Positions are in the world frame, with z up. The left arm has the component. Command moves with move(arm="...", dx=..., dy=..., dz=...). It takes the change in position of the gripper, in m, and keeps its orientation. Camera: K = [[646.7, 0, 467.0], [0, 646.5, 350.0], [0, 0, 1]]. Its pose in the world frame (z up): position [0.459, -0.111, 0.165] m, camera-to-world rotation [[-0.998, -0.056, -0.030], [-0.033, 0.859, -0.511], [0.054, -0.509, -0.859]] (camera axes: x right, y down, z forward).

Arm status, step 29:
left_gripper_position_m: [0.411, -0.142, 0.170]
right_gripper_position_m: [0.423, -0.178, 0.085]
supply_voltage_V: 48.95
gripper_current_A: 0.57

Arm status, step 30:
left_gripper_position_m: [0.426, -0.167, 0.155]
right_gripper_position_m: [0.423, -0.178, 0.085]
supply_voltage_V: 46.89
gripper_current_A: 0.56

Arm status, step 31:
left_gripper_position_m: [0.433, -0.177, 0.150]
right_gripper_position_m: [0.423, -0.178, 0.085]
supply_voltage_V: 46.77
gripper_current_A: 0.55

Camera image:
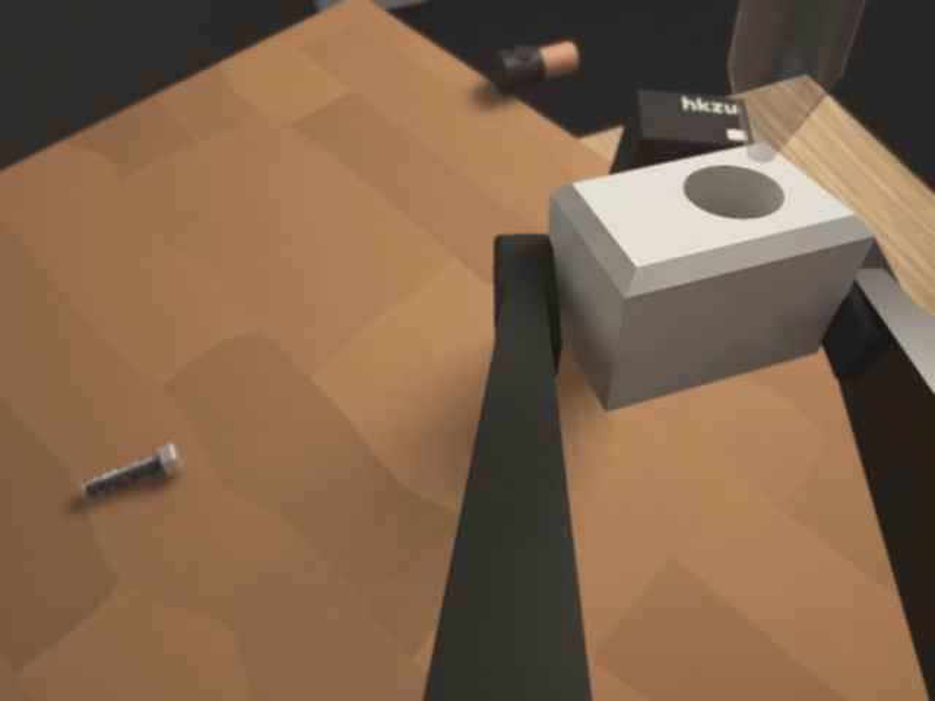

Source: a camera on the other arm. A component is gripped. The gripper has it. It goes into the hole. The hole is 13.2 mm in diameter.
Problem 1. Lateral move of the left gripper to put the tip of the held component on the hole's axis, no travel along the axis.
move(arm="left", dx=-0.002, dy=-0.011, dz=-0.002)
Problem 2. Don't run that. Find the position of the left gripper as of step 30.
[0.426, -0.167, 0.155]
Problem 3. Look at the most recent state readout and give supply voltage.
46.77 V
